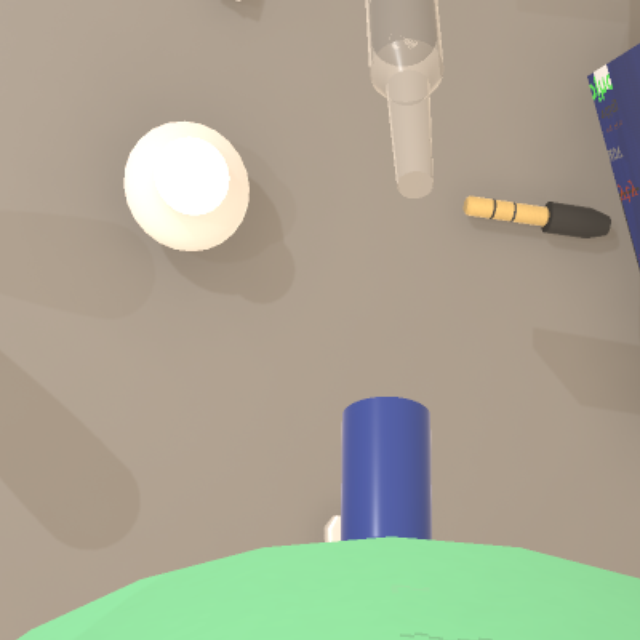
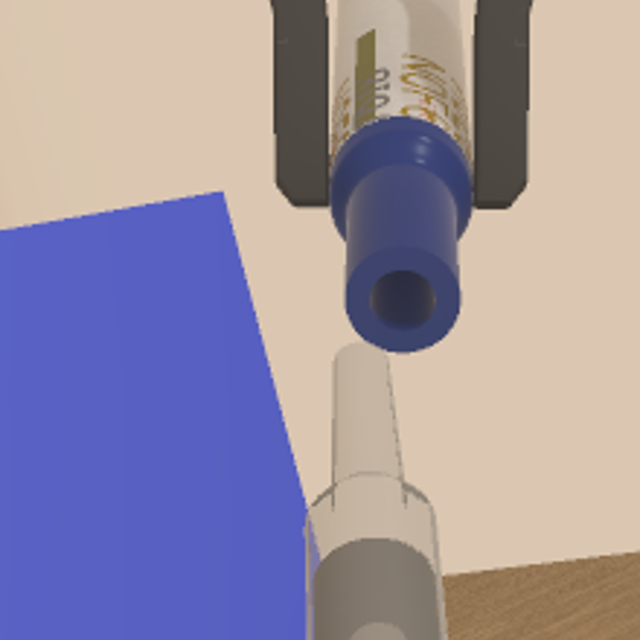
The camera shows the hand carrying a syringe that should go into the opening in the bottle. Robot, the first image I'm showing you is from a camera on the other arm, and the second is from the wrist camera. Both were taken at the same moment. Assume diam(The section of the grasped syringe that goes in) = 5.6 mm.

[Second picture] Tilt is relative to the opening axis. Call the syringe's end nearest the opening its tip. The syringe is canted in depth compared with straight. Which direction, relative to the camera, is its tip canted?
Toward the camera

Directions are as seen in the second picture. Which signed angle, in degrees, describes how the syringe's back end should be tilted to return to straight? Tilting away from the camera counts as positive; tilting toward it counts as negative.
-7°

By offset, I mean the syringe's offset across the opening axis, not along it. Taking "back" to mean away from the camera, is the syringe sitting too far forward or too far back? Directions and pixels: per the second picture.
too far forward

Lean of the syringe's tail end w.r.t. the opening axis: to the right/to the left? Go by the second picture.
Right

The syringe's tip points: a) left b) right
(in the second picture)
a
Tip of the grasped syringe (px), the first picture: [415, 185]
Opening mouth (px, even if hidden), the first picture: [386, 416]
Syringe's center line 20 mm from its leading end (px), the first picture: [406, 69]
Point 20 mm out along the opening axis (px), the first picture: [386, 276]
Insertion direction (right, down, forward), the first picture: [0.00, 0.95, -0.30]
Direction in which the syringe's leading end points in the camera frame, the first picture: [0.04, 0.91, -0.41]
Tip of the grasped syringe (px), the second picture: [361, 365]
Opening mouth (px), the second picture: [402, 300]
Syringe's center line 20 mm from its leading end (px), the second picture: [371, 530]
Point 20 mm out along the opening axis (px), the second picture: [404, 412]
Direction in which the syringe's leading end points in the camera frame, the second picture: [-0.06, -0.76, 0.65]
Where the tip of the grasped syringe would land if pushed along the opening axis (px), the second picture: [363, 213]
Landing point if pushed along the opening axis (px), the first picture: [417, 383]

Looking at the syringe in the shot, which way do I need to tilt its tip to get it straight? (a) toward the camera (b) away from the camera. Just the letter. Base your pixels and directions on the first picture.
b

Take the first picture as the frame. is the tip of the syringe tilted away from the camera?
no

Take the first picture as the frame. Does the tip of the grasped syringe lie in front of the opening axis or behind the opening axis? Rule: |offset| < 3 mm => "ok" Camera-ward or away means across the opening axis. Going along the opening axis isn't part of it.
In front

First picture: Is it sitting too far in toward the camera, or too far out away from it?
Too far in toward the camera
